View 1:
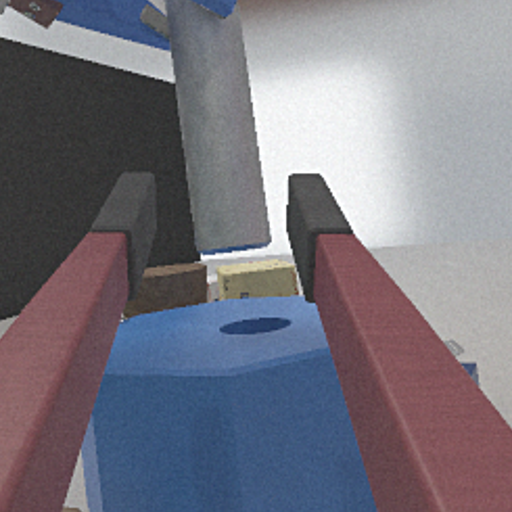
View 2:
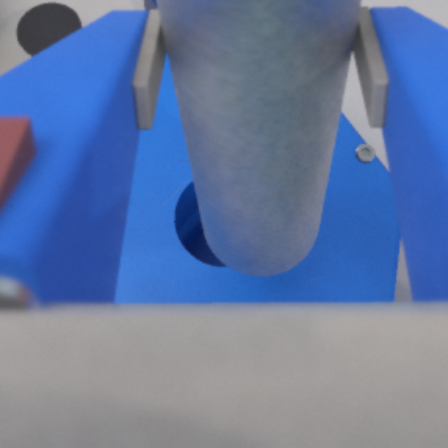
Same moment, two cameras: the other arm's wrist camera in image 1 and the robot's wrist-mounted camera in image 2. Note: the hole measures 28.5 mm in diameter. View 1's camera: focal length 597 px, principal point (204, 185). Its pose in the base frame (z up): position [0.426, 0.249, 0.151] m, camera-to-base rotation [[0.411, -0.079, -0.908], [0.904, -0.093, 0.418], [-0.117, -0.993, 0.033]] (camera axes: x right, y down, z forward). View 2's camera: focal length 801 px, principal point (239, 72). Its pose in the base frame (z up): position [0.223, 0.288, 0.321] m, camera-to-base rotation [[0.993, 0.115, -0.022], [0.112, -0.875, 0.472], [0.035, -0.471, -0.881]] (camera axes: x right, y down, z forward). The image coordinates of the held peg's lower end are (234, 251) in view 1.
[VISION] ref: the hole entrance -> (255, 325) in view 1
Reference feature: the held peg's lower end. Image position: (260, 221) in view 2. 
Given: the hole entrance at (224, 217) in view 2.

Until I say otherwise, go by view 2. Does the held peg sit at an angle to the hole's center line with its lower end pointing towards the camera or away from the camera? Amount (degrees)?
1° towards
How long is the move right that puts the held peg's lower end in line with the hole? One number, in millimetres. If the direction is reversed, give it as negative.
-9.6
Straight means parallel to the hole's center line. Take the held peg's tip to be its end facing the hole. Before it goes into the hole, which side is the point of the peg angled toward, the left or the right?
It's angled toward the right.
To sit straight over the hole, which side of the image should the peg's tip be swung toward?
Left
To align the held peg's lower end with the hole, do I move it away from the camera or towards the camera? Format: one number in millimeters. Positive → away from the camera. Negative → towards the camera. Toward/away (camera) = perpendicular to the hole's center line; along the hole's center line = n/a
9.8
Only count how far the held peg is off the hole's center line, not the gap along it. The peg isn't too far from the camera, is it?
No, it isn't.
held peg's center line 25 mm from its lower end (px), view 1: (225, 184)
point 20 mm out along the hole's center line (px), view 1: (249, 274)
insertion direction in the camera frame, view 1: [0.12, 0.99, -0.03]
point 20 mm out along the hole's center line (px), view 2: (225, 193)
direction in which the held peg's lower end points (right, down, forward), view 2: [0.03, 0.49, 0.87]
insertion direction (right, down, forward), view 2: [-0.03, 0.47, 0.88]
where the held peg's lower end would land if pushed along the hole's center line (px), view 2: (254, 255)
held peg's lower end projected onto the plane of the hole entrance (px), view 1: (244, 334)
